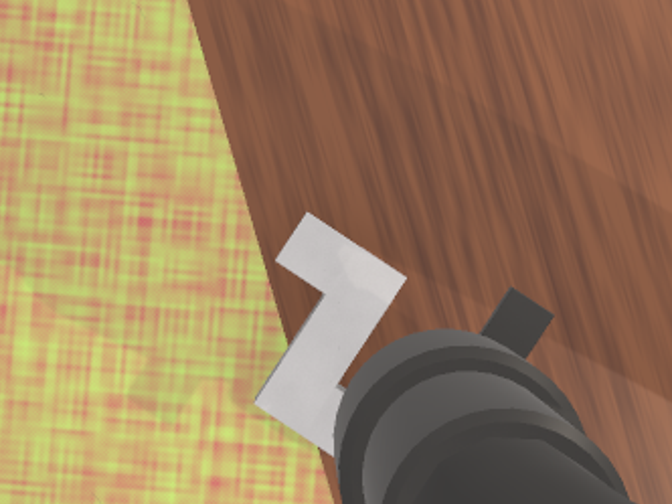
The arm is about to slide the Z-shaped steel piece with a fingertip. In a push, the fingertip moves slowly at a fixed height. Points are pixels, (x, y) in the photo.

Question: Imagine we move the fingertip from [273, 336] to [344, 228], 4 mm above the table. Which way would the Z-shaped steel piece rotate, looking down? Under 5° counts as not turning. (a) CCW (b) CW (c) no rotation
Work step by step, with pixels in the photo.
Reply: In the photo, it goes mostly up.
The center of mass is at [329, 338].
The push's line passes left of the center of mass.
Pushing up, left of the center of mass, turns it clockwise.
Answer: b
